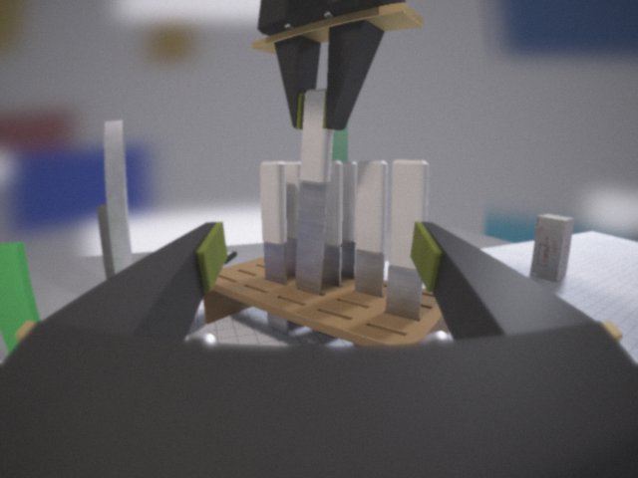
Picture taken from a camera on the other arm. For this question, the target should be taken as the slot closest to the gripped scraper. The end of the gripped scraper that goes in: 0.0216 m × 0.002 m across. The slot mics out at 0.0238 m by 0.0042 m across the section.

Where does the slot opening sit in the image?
x=310, y=291
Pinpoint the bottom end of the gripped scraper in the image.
x=307, y=290
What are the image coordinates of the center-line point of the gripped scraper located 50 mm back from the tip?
x=311, y=220
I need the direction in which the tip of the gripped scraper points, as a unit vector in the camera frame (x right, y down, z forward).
[-0.07, 0.96, 0.26]
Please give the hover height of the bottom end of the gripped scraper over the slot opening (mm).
1.1 mm
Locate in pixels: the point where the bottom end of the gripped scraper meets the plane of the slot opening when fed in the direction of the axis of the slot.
x=307, y=292
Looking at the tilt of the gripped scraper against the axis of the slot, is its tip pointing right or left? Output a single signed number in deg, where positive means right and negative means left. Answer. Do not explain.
-4
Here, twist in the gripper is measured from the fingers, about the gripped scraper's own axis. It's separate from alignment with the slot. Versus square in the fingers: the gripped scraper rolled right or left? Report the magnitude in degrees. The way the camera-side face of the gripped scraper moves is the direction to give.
right, 5°
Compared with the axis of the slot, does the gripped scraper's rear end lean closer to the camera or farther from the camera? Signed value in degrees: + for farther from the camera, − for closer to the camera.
-3
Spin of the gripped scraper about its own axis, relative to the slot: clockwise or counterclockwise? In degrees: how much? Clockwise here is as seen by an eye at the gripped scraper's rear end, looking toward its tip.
0°
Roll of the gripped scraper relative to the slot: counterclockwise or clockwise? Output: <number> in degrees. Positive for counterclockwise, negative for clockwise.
0
